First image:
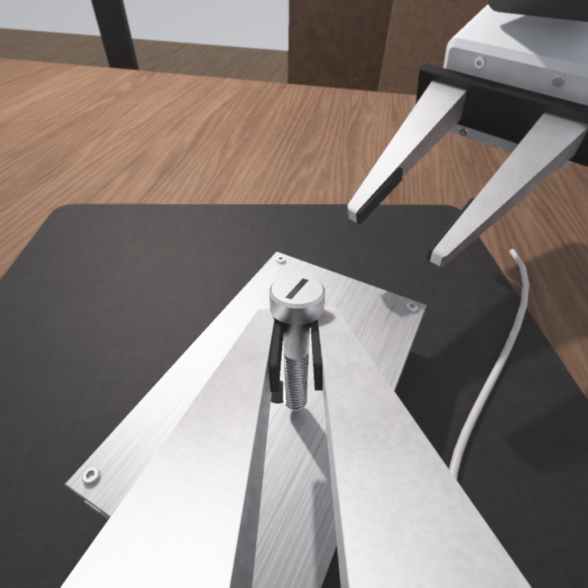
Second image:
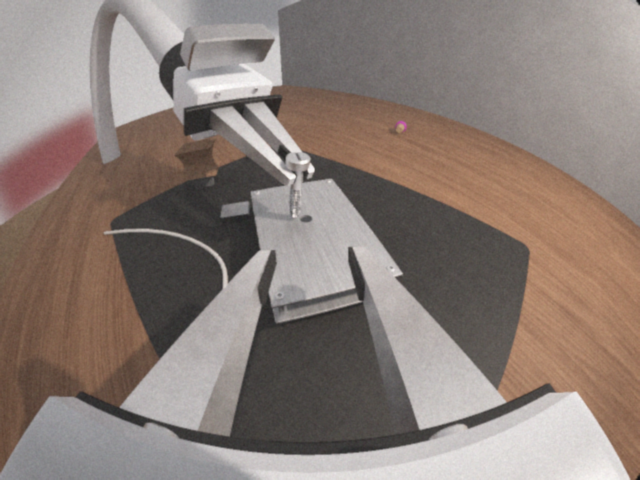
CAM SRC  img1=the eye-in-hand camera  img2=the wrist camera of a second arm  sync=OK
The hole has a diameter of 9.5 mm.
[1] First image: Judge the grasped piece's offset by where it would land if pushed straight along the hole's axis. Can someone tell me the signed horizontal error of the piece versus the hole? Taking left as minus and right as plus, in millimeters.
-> +6 mm
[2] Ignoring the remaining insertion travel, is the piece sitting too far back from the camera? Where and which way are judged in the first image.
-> No.
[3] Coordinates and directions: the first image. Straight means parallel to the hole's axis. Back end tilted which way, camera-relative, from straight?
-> Away from the camera.
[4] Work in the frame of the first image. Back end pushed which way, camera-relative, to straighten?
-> Toward the camera.
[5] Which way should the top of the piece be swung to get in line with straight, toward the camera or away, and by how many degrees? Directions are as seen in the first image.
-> Toward the camera, 9°
